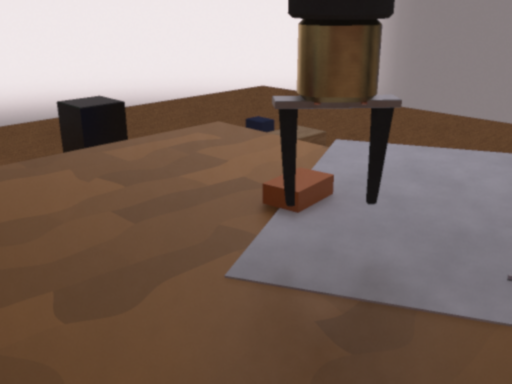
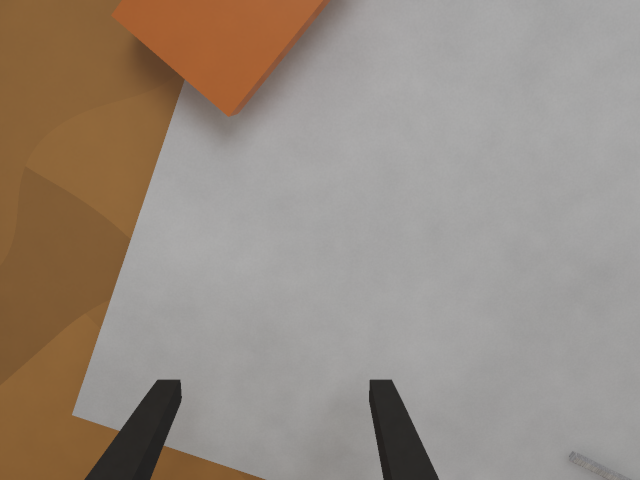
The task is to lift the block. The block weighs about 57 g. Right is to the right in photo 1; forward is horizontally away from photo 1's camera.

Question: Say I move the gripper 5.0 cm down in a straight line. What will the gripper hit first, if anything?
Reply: The table
